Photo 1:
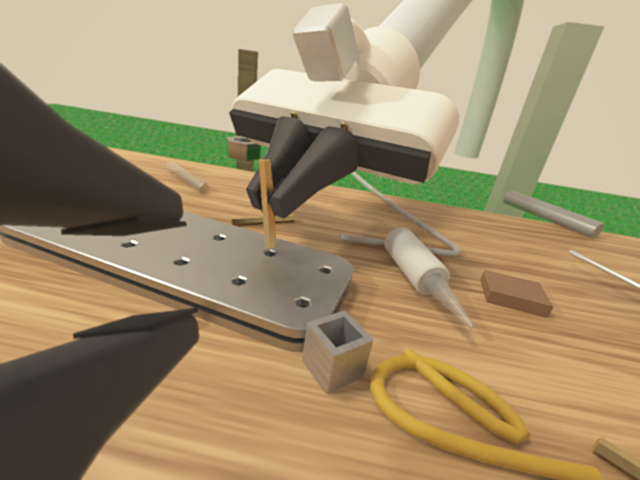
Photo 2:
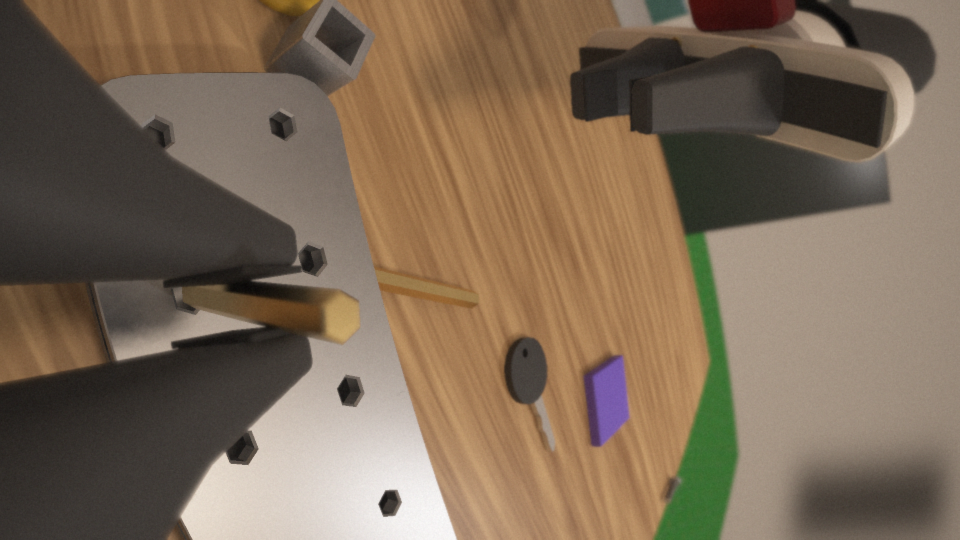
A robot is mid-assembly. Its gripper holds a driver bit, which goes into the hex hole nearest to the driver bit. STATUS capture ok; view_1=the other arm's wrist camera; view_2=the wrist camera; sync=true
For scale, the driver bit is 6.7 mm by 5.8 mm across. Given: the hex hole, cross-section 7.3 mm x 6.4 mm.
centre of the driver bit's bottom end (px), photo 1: [270, 246]
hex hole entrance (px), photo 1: [270, 252]
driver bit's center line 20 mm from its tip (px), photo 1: [268, 213]
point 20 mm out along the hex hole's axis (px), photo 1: [272, 220]
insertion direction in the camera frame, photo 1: [-0.13, 0.89, 0.44]
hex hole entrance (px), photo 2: [189, 293]
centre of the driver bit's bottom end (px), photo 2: [194, 291]
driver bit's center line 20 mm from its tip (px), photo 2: [236, 299]
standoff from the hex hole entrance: 3.8 mm
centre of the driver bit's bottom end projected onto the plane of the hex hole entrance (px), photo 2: [188, 293]
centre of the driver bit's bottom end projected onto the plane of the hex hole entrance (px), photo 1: [270, 252]
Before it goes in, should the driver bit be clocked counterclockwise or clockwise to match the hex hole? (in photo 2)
counterclockwise
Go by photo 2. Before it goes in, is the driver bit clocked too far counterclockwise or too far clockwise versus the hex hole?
clockwise
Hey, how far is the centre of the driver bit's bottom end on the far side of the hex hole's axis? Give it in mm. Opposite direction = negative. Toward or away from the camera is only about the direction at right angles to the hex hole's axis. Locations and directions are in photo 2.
-0.2
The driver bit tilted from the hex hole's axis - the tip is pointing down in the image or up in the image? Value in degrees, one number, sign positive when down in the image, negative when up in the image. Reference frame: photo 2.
-8
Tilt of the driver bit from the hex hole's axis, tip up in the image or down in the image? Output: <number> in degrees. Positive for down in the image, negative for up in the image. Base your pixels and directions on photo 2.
-8
